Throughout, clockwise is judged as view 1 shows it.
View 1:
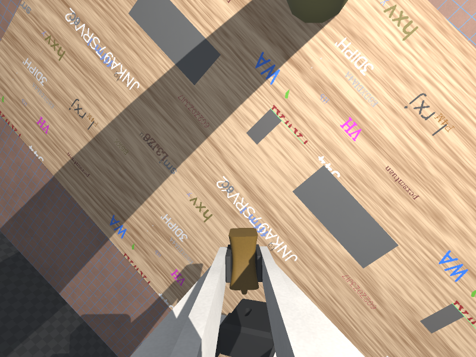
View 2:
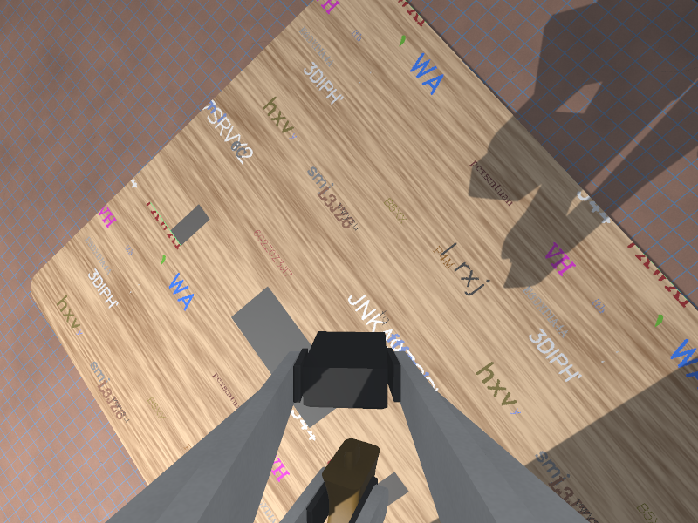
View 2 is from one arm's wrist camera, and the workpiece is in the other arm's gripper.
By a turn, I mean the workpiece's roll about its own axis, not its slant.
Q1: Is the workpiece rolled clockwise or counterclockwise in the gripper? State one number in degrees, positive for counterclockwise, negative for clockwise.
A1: 0
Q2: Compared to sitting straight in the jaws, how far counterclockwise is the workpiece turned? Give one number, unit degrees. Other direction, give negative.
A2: 0
